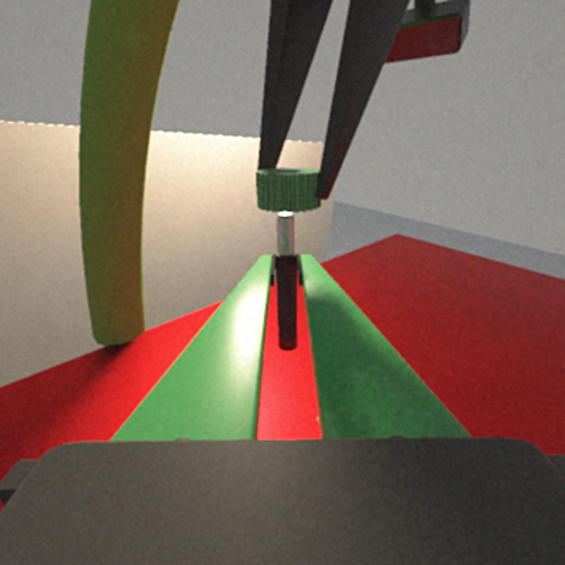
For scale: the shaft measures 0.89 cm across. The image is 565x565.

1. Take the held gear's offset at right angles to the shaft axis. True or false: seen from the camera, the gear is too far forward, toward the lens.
True
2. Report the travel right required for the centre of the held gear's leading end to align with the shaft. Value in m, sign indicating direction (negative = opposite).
-0.0019
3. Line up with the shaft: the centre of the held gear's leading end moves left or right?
left
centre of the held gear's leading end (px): x=289, y=205
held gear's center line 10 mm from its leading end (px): x=289, y=182
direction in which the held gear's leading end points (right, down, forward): [0.02, 0.92, 0.38]
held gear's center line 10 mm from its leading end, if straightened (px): x=289, y=182
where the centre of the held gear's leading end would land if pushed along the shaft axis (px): x=289, y=219
